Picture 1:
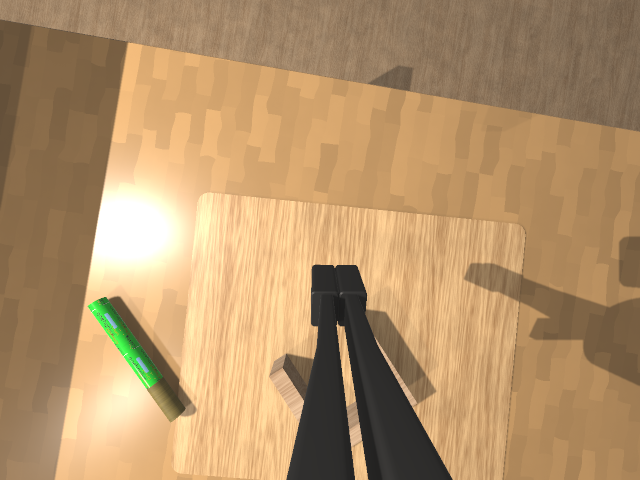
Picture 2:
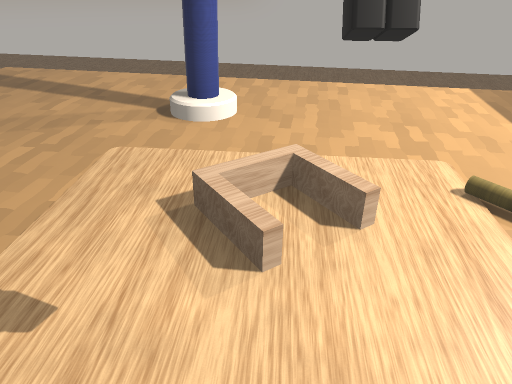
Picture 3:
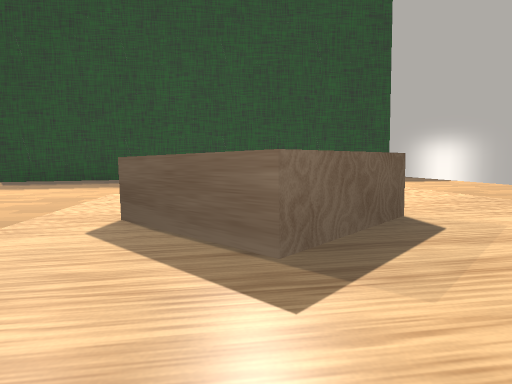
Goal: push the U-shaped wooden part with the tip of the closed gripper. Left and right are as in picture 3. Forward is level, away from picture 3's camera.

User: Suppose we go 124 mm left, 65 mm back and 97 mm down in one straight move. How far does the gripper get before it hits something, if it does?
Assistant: All the way
